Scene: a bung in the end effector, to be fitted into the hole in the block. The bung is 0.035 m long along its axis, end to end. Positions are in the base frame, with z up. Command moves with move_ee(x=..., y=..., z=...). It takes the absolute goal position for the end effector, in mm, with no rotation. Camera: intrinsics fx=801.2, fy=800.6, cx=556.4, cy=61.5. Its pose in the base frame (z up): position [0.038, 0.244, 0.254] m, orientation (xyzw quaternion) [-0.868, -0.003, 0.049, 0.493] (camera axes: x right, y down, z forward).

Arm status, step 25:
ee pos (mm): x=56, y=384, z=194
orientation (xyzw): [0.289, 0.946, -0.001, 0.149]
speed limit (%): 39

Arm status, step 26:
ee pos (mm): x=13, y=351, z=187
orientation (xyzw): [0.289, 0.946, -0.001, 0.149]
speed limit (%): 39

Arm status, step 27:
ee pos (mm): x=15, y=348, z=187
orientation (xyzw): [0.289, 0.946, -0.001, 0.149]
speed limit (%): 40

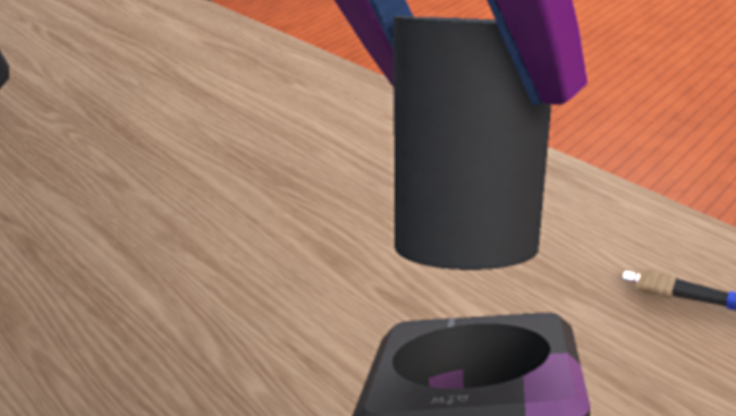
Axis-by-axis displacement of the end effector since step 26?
x=2, y=-3, z=0

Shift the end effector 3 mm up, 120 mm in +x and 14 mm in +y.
move_ee(x=135, y=362, z=190)
